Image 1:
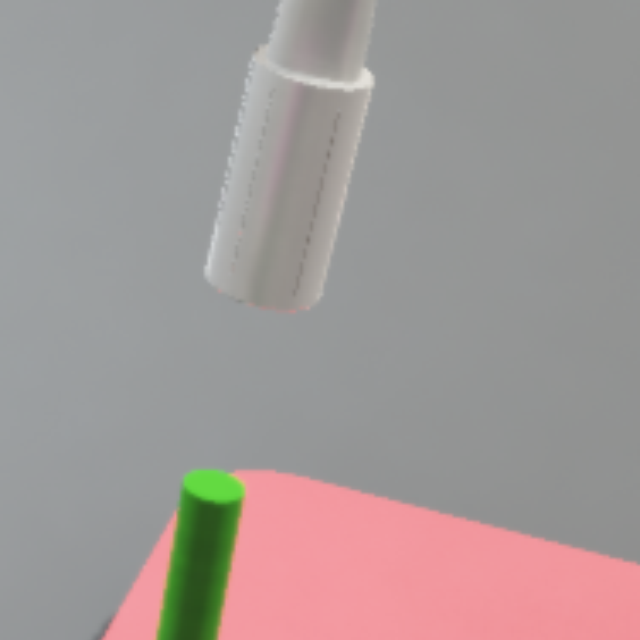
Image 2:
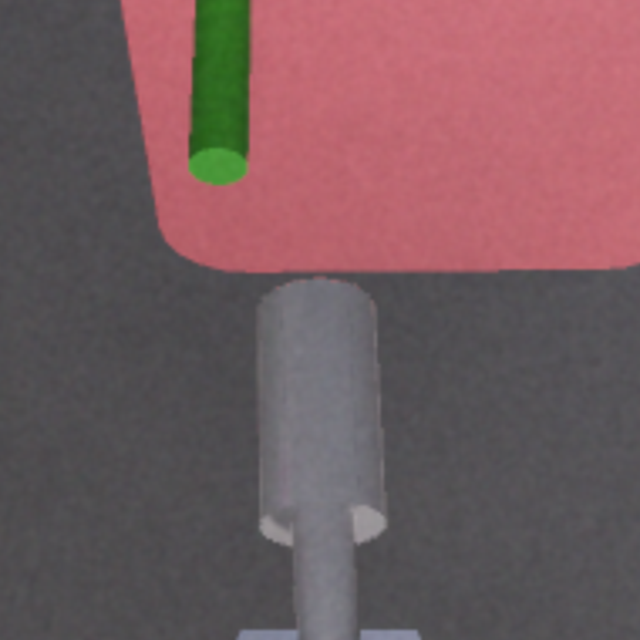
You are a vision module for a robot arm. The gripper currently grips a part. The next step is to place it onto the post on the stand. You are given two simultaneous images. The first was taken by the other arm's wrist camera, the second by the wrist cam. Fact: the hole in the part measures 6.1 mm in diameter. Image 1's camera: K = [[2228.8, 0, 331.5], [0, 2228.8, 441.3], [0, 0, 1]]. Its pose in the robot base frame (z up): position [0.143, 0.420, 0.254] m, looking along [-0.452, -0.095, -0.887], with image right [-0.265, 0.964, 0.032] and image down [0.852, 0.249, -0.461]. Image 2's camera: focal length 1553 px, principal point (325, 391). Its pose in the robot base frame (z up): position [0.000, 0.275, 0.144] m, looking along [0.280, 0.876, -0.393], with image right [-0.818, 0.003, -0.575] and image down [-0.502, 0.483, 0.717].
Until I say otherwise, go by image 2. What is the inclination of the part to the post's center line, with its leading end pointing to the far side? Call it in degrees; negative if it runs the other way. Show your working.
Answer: If it were straight, the part would be seen about 58° from end-on
It's seen about 60° from end-on
Its tail end leans 60 - 58 = 2° to the far side, so its leading end points to the near side
=> -2
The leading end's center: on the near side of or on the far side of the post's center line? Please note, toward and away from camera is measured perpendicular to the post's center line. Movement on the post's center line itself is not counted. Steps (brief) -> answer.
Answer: Image 2: leading end at (316, 307), post at (218, 167)
Image 1: leading end at (262, 286), post at (214, 485)
Let g be the gap along the axis, d the offset away from image 2's camera, and s the offset to the right in image 2
s ≈ 9.1 mm
In image 2 it looks 11.9 mm out along the axis: 0.8 g + 0.6 d - 0.02 s = 11.9
In image 1 it looks 1.1 mm across the axis (right is positive): 0.98 d + 0.21 s = 1.1
Solving: g = 15.7 mm, d = -0.8 mm
=> near side
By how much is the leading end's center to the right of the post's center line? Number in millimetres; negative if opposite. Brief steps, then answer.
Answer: Leading end at (316, 307), post at (218, 167)
Gap along the axis ≈ 15.7 mm
Pushed straight on, it lands at (315, 163)
Its miss has a component of 97.2 px right
Scale that way ≈ 10.74 px/mm
Offset = 97.2 / 10.74 = 9.1 mm
=> 9.1
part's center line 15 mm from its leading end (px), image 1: (299, 128)
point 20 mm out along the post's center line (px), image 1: (251, 280)
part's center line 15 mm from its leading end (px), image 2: (321, 462)
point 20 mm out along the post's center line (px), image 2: (212, 352)
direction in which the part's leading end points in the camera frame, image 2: [-0.03, -0.89, 0.45]
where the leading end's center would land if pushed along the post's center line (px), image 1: (234, 440)
